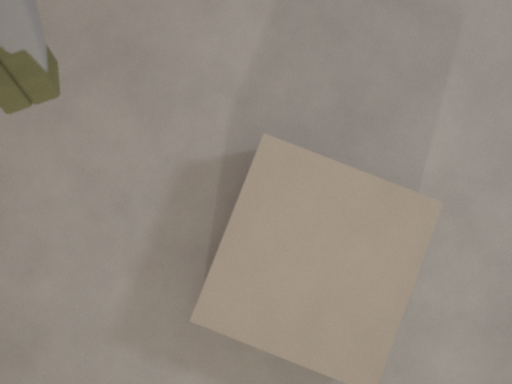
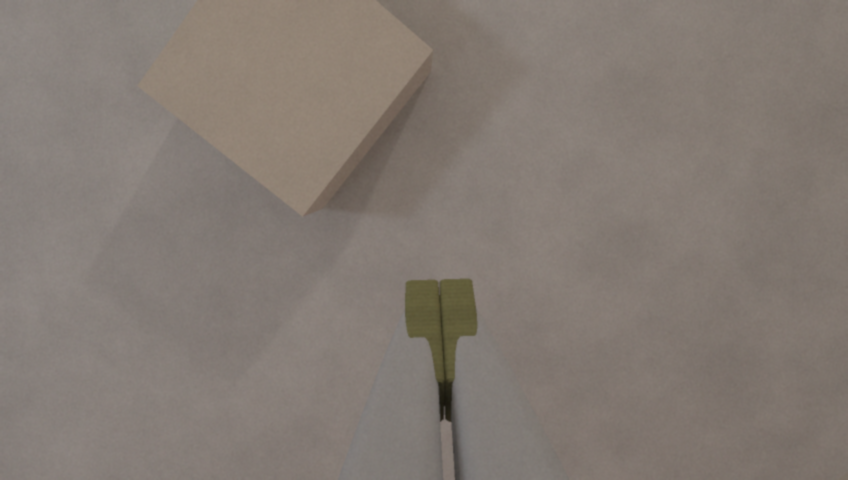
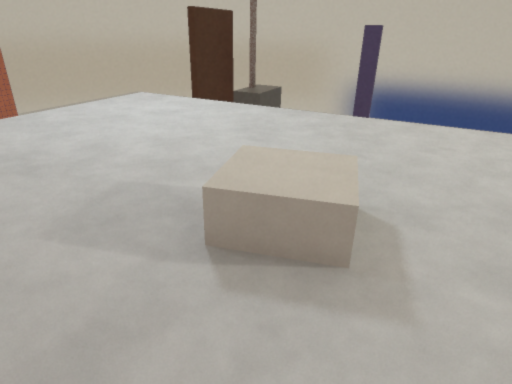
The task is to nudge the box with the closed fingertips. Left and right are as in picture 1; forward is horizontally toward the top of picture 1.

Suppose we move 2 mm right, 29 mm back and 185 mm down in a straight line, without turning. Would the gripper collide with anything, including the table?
No.
